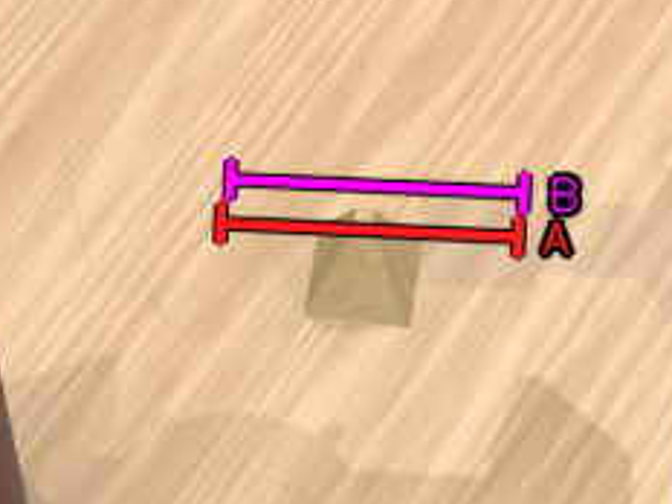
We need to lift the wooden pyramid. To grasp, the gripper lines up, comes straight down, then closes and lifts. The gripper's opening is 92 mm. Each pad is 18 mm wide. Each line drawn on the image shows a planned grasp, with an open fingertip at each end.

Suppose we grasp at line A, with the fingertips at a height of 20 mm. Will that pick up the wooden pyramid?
Yes
